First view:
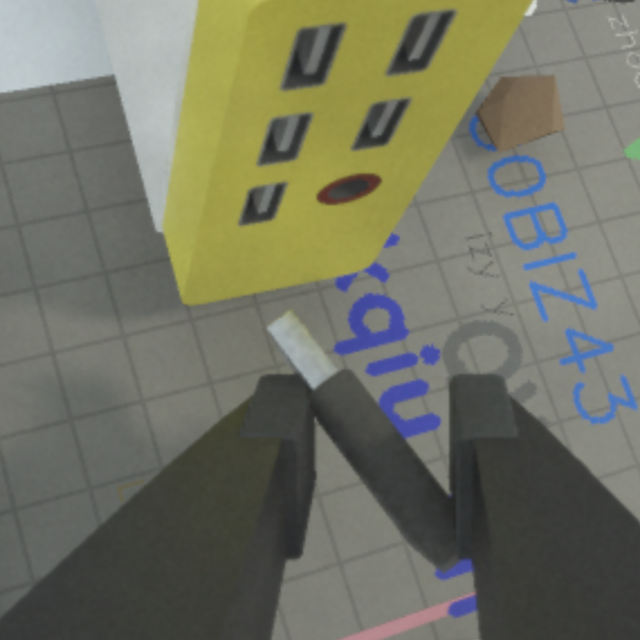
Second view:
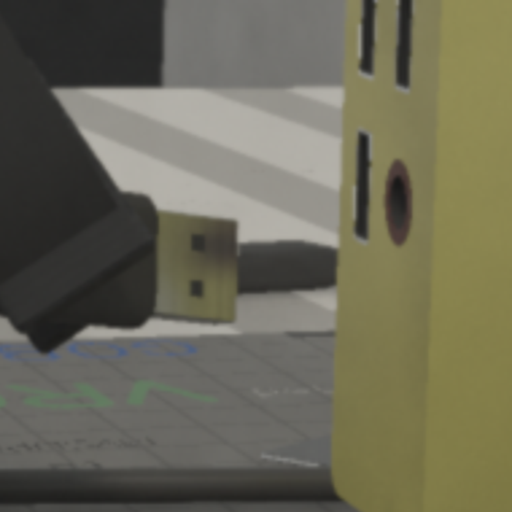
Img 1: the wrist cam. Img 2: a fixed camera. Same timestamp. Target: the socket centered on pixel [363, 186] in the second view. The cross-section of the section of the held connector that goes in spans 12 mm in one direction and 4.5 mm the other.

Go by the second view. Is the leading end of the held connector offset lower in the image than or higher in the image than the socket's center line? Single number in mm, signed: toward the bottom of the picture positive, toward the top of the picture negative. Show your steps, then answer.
Tip at x=227, y=272, socket at x=363, y=186
Gap along the axis ≈ 16.1 mm
Pushed straight in, it lands at x=361, y=270
Its miss has a component of 84.2 px toward the bottom of the picture
Scale that way ≈ 8.54 px/mm
Offset = 84.2 / 8.54 = 9.9 mm
Answer: +9.9
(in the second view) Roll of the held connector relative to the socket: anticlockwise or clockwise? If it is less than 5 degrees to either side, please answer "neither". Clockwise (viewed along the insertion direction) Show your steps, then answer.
Across its tip, its midline runs from x=226, y=324 to x=228, y=221
Matched to the socket, that would run from x=217, y=323 to x=236, y=221
So it's rolled about 16° anticlockwise
Answer: Anticlockwise
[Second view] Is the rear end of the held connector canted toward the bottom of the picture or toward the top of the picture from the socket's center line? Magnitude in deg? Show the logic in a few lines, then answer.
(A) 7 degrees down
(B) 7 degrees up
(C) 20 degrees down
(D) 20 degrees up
Tip at x=227, y=272
10 mm back along its center line: x=154, y=264
If it were straight, that would be at x=141, y=274
The difference has a component of 10.2 px toward the top of the picture
At about 8.78 px/mm, that's 10.2 / 8.78 = 1.2 mm
Its rear end leans asin(1.2 / 10) = 7° that way, so its tip points toward the bottom of the picture
Answer: B
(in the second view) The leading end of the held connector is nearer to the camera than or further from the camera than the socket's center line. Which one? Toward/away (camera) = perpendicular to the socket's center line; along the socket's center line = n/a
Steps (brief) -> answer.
The second view: tip at x=227, y=272, socket at x=363, y=186
The first view: tip at x=284, y=330, socket at x=262, y=204
Let g be the gap along the axis, d the offset away from the second view's camera, and s the offset downward in the second view
s ≈ 9.9 mm
In the second view it looks 15.6 mm out along the axis: 0.95 g + 0.3 d = 15.6
In the first view it looks -2.1 mm across the axis (right is positive): -0.99 d - 0.1 s = -2.1
Solving: g = 16.1 mm, d = 1.1 mm
Answer: Further
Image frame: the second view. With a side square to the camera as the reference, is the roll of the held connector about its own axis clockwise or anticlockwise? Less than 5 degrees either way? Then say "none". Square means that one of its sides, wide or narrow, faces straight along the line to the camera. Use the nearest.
Anticlockwise
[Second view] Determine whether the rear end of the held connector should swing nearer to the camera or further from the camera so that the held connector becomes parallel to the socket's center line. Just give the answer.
Further
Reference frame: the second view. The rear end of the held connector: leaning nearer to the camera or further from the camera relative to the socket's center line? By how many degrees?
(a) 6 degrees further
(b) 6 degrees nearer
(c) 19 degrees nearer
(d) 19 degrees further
c
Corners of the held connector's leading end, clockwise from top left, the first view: x=265, y=326, x=291, y=308, x=302, y=334, x=277, y=352
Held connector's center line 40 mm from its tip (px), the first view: x=450, y=549
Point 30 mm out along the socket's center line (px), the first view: x=319, y=402
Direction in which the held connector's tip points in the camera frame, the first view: [-0.60, -0.75, 0.28]
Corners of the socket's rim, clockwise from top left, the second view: x=358, y=130, x=371, y=136, x=367, y=241, x=354, y=235
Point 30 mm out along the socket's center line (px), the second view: x=109, y=187
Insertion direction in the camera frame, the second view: [0.91, -0.02, 0.42]
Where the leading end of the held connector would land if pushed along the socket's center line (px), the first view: x=255, y=231
